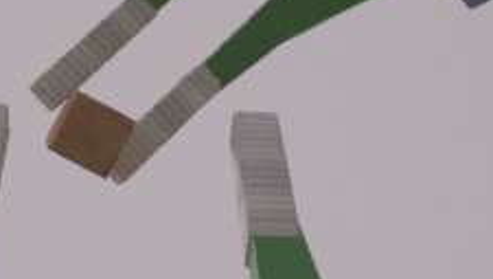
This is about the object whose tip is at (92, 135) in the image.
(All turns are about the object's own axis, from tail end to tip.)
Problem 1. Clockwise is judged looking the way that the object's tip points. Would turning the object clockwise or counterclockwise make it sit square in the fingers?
Counterclockwise
